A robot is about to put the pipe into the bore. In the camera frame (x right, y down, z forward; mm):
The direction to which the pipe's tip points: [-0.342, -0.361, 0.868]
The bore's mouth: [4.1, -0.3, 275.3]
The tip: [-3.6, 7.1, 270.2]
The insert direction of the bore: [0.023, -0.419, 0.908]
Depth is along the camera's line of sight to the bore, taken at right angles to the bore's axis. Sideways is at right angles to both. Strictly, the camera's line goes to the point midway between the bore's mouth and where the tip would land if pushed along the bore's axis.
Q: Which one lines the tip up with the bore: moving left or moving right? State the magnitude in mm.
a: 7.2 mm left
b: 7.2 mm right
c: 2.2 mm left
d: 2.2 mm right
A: b
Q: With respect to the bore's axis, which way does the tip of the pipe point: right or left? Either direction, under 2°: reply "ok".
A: Left
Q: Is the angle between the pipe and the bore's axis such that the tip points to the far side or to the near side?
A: Far side
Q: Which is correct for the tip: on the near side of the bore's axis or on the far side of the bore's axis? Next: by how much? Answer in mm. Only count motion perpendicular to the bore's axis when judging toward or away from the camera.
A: 4.8 mm to the far side
